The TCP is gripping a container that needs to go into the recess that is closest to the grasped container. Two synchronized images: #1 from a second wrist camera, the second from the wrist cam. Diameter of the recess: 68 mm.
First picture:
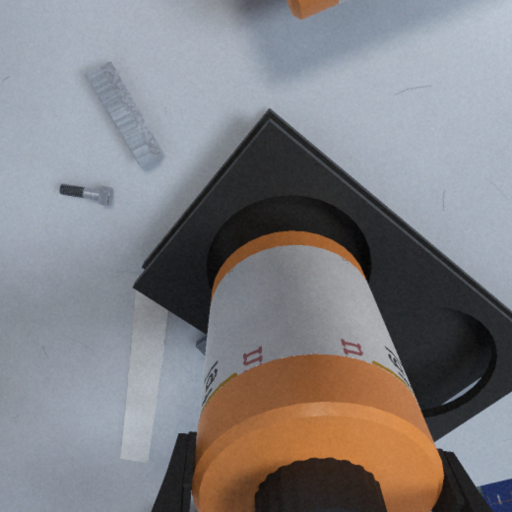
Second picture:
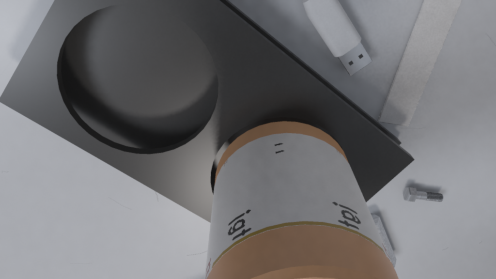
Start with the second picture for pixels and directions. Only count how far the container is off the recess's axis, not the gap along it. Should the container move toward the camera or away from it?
away
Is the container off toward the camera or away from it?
toward
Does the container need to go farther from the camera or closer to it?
Farther from the camera, by 6.3 mm.
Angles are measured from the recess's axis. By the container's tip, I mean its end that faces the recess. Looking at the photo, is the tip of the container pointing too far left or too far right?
It's pointing too far right.
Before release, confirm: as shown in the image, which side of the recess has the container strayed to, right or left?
Right
